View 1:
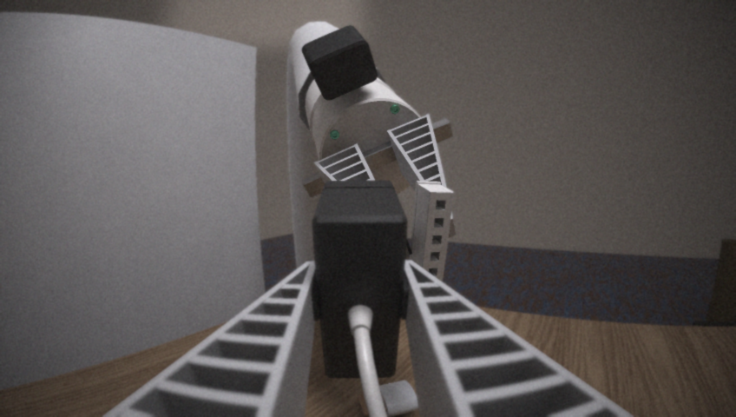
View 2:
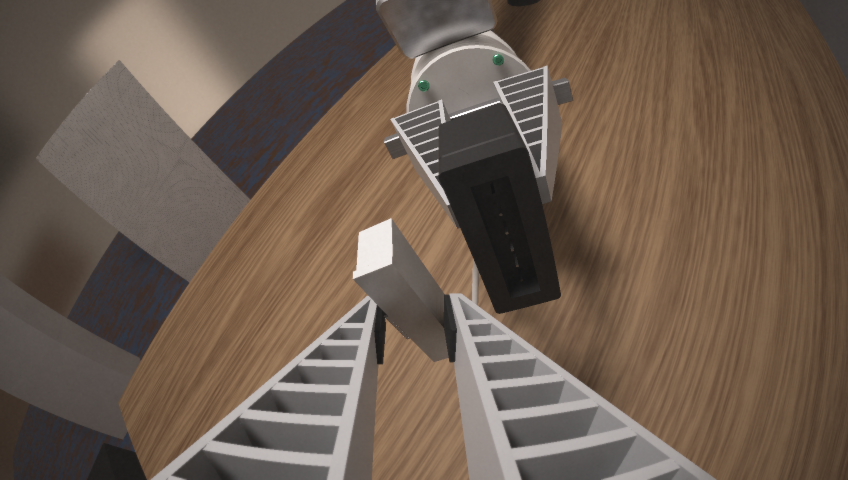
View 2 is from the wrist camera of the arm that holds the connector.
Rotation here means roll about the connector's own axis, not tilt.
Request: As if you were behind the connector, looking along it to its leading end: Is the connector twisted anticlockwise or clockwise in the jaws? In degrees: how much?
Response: 25° anticlockwise
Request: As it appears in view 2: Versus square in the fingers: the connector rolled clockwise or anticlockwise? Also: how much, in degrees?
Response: 25° anticlockwise
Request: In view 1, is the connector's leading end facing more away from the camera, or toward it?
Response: toward
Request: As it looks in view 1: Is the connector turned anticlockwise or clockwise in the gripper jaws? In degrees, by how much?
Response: 25° clockwise
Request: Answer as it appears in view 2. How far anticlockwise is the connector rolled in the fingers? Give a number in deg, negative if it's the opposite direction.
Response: 25
